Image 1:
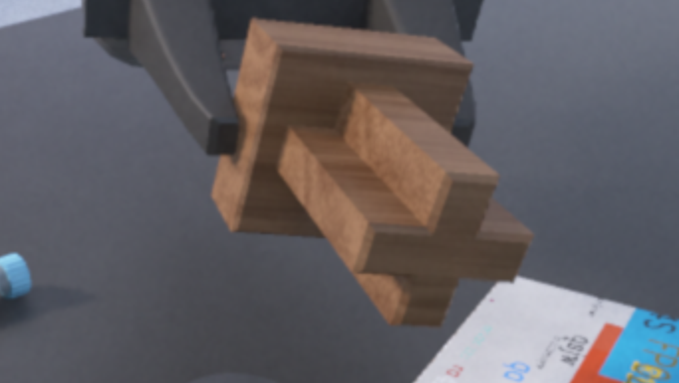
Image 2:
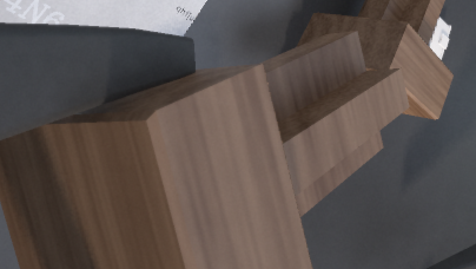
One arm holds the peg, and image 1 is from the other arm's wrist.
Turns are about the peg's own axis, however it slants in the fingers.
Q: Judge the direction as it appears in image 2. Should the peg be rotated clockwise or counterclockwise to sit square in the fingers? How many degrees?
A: 7° clockwise
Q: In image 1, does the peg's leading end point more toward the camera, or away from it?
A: toward
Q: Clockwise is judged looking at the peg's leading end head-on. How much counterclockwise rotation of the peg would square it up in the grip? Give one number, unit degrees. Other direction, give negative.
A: 7
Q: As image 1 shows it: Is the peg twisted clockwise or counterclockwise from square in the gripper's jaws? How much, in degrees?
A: 7° clockwise
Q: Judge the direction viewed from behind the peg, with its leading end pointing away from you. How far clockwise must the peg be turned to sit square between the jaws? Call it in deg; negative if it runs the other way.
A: 7
